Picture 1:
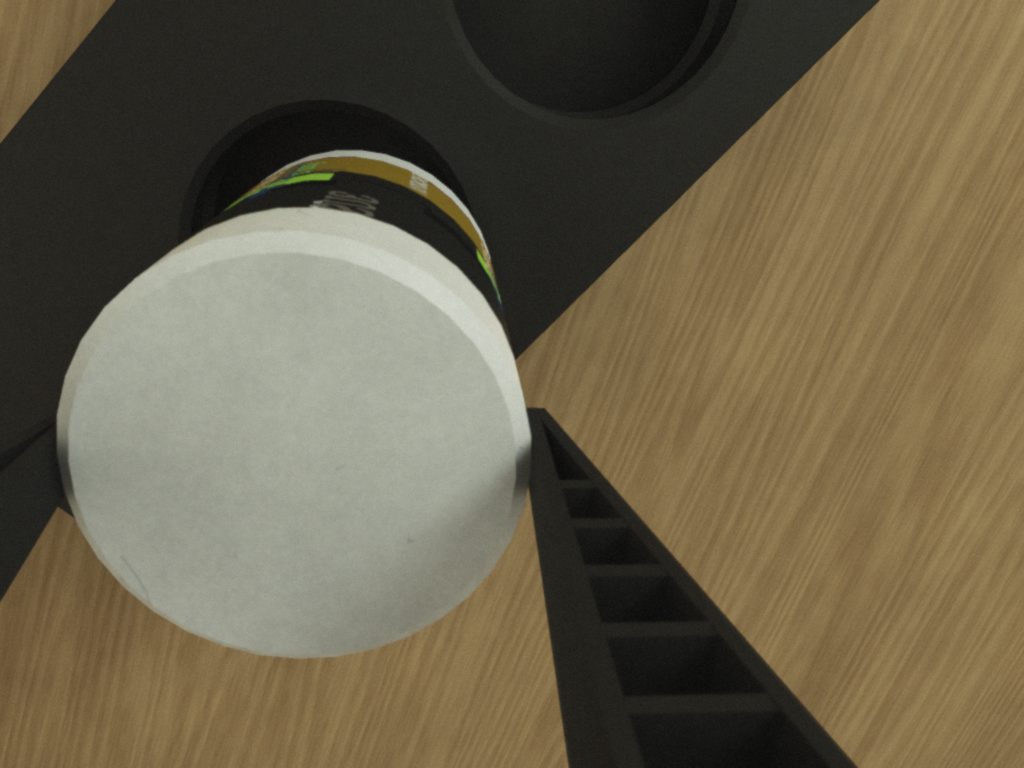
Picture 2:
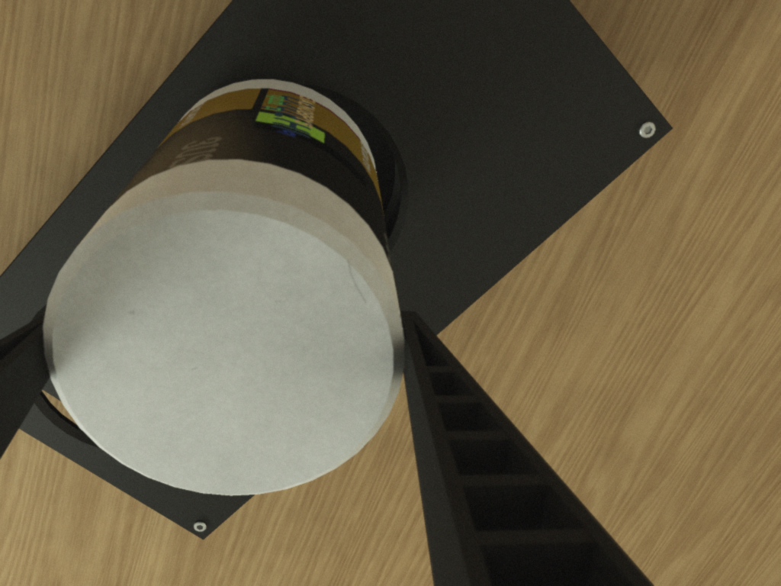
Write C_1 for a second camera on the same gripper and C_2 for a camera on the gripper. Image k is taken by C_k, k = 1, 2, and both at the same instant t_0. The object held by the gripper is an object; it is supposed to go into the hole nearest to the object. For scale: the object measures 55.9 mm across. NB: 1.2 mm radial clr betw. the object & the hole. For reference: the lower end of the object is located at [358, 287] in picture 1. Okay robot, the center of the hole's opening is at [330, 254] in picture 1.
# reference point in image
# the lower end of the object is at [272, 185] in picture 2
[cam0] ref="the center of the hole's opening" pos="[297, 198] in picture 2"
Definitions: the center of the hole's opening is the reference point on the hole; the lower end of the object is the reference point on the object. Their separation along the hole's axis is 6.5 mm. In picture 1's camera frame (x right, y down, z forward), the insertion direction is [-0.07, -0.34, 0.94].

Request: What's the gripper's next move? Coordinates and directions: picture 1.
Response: Shift the object 6.0 mm left and 5.8 mm toward the top of the picture. Then slide it straight in.
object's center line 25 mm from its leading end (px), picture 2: [263, 220]
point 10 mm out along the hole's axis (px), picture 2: [295, 210]
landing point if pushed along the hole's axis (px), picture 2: [273, 178]
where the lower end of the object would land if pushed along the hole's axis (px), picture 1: [360, 280]

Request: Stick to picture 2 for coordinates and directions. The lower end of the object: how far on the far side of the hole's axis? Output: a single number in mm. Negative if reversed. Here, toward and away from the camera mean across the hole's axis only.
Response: -4.2
